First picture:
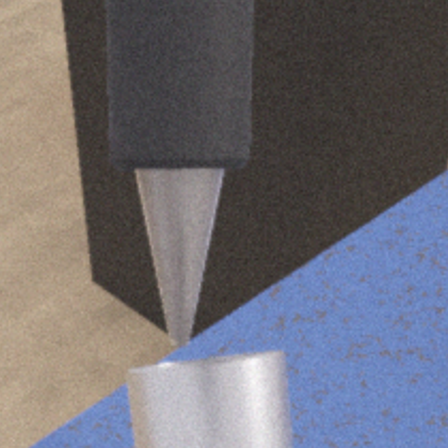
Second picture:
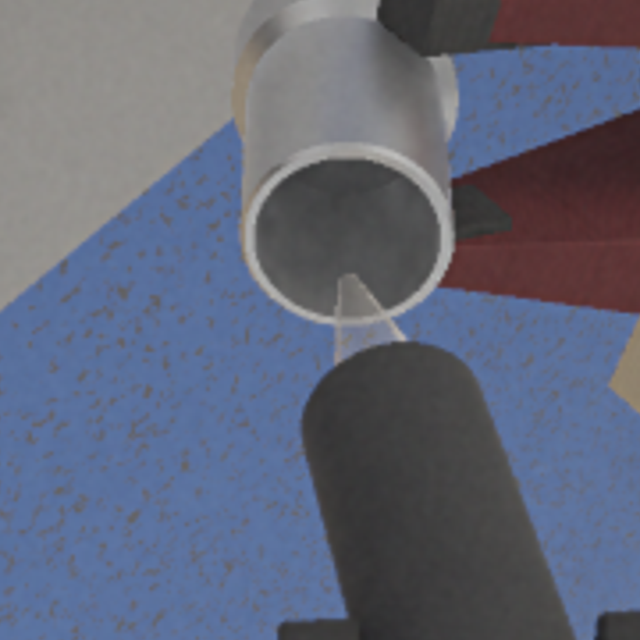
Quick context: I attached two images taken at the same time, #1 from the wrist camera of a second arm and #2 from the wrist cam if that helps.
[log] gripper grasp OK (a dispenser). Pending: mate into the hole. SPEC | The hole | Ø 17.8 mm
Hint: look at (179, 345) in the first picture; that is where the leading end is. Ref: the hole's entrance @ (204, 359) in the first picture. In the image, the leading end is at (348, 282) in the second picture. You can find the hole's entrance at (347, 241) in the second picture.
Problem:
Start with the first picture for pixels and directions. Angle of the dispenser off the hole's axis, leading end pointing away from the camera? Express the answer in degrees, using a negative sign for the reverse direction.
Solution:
8
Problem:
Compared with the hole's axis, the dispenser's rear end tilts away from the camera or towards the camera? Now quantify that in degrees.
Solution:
towards, 8°
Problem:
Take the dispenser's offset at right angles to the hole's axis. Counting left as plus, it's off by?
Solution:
2.9 mm
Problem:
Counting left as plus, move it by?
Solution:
-2.9 mm
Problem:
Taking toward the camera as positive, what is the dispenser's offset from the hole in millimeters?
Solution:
0.9 mm
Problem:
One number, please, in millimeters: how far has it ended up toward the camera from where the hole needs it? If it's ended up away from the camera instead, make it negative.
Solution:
+0.9 mm
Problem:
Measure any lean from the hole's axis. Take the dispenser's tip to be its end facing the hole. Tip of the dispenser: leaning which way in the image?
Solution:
Left
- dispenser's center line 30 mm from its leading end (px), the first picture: (179, 79)
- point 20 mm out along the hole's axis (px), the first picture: (186, 193)
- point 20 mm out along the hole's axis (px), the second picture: (350, 382)
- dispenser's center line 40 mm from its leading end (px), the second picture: (438, 563)
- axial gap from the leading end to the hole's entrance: 2.1 mm
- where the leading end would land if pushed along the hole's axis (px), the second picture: (348, 269)
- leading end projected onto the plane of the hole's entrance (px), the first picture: (181, 362)
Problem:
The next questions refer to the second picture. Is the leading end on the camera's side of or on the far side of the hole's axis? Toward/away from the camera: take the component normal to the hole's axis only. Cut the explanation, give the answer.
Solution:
far side
